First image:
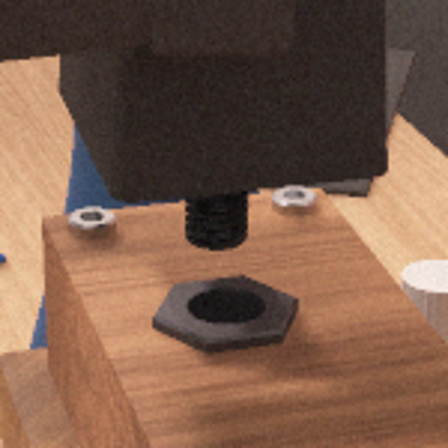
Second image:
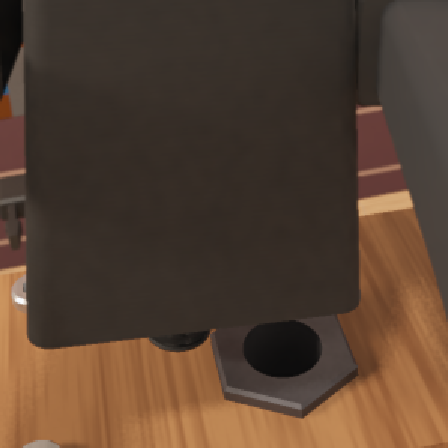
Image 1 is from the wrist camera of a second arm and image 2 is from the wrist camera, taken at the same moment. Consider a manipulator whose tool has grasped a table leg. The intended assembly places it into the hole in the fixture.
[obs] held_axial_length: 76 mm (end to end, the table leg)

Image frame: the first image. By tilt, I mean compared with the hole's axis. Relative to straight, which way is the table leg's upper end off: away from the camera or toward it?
Its upper end is off toward the camera.
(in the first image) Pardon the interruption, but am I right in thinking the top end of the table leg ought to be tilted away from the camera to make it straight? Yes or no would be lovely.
Yes
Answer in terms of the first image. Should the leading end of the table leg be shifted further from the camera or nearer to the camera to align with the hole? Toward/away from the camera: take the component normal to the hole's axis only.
Nearer
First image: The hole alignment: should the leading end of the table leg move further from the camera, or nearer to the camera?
Nearer
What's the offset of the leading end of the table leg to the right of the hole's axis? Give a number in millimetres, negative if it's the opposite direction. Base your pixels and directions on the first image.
-1
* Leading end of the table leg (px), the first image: [216, 236]
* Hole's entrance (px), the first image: [226, 306]
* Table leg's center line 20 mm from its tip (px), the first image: [220, 88]
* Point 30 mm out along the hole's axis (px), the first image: [227, 68]
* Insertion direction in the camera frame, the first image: [-0.06, 0.90, 0.44]
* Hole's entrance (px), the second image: [282, 347]
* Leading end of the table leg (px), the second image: [178, 329]
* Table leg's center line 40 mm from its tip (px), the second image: [173, 18]
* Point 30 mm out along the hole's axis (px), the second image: [273, 131]
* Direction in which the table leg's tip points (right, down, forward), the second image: [0.00, 0.91, 0.41]
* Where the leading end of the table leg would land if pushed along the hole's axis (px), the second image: [180, 352]
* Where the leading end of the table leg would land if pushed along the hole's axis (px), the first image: [216, 262]
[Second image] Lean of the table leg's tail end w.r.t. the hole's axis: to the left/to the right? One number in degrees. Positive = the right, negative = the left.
4
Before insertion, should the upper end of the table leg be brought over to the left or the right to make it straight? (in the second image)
left
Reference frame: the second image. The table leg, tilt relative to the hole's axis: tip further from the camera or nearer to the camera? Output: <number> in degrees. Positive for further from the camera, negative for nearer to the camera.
-1
